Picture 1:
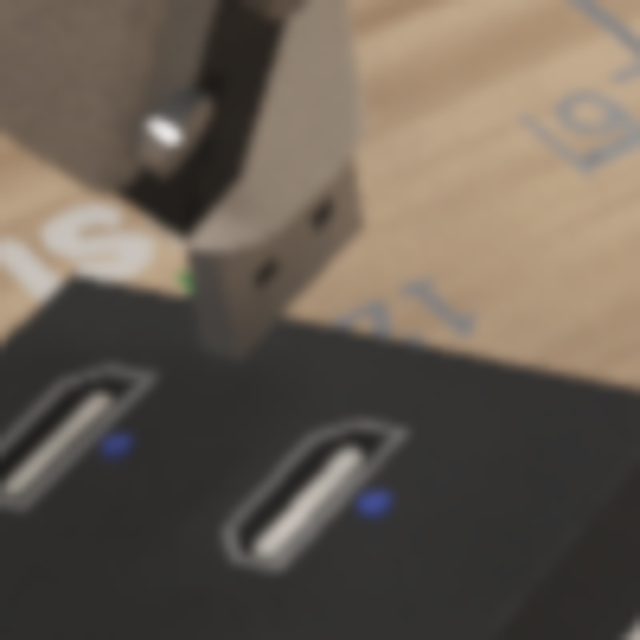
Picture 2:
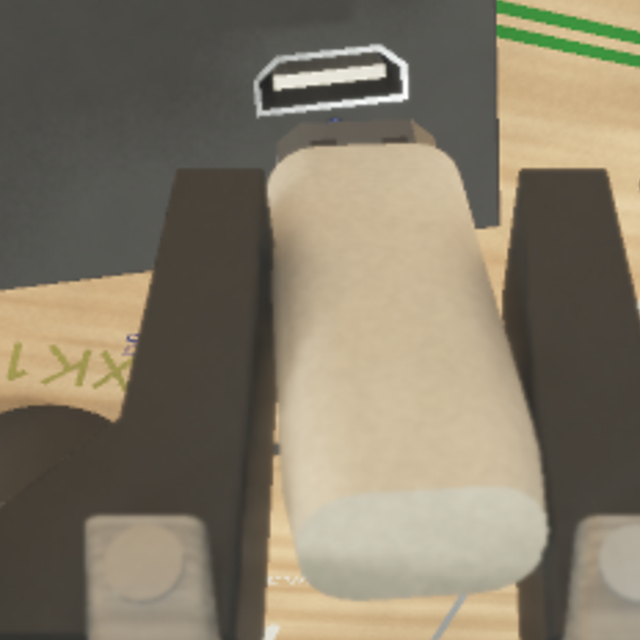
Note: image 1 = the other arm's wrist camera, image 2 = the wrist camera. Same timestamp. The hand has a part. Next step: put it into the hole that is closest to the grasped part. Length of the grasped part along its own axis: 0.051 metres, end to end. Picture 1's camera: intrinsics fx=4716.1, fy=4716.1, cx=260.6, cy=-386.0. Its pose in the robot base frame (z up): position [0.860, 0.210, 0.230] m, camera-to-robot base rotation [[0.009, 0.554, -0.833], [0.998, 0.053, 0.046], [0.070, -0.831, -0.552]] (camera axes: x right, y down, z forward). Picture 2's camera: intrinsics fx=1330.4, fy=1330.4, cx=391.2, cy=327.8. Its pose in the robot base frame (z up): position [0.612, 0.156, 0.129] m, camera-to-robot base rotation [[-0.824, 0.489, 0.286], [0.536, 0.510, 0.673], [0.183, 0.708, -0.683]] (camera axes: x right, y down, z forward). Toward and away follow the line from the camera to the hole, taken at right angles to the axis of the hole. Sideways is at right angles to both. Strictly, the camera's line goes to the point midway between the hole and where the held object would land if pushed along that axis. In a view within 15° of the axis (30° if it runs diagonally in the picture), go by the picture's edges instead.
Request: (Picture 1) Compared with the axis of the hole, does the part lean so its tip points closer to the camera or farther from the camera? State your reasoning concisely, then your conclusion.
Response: Tip at [273, 286]
10 mm back along its center line: [252, 160]
If it were straight, that would be at [243, 149]
The difference has a component of 11.3 px closer to the camera
At about 8.38 px/mm, that's 11.3 / 8.38 = 1.3 mm
Its rear end leans asin(1.3 / 10) = 7° that way, so its tip points farther from the camera
Answer: Farther

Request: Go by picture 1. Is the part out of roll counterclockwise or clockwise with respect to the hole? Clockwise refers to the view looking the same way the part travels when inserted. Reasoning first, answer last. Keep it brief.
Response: Across its tip, its midline runs from [243, 275] to [302, 297]
Matched to the hole, that would run from [242, 277] to [303, 296]
So it's rolled about 3° clockwise
Answer: Clockwise
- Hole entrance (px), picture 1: [306, 491]
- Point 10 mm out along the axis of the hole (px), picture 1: [278, 359]
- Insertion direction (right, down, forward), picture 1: [0.18, 0.90, 0.41]
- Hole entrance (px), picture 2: [331, 79]
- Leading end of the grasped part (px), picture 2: [355, 142]
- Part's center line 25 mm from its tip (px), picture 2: [381, 300]
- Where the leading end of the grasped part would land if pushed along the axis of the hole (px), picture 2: [331, 87]
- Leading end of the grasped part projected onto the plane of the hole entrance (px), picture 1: [317, 493]

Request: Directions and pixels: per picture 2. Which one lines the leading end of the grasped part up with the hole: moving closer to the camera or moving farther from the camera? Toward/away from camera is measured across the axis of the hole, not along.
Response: Closer
